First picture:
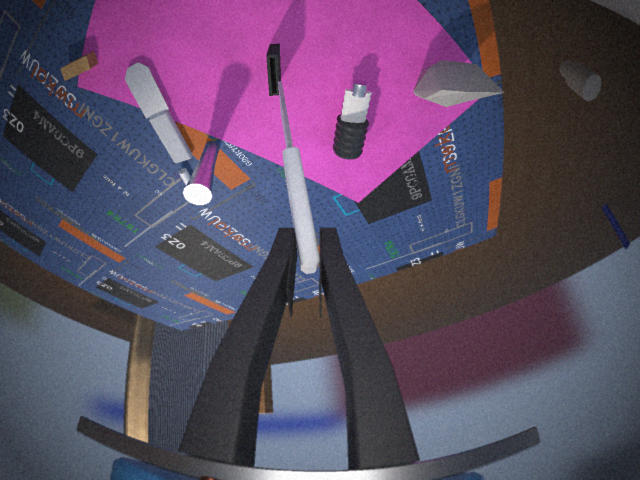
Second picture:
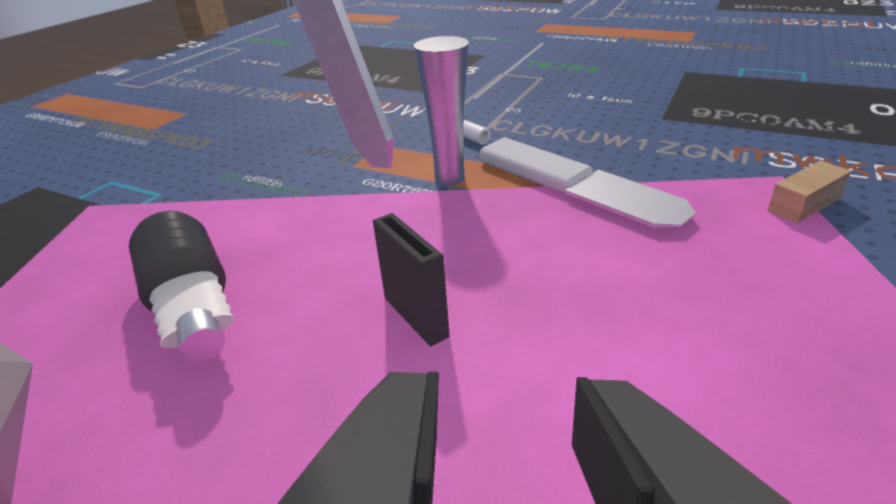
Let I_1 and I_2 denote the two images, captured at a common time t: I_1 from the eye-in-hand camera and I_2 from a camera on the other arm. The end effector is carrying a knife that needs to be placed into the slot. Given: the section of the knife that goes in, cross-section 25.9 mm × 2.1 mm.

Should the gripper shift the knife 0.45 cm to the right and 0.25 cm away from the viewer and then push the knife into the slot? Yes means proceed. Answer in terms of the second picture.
No. Swing the knife's back end 14° to the right and 15° toward the viewer, pivoting on its tip. Then make that move, and push it straight in.
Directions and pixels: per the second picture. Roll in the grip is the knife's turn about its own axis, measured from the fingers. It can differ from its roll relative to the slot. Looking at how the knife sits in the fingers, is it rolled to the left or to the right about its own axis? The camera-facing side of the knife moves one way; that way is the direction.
Left
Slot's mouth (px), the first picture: [273, 75]
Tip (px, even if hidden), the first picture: [279, 88]
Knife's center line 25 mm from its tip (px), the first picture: [284, 117]
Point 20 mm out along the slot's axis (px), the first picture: [271, 86]
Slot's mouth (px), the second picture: [405, 235]
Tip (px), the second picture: [381, 167]
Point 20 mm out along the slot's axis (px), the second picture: [399, 178]
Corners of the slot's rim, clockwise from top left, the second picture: [380, 219], [389, 216], [433, 253], [423, 257]
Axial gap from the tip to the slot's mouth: 2.56 cm
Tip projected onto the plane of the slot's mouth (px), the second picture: [392, 241]
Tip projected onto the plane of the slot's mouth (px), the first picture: [280, 75]
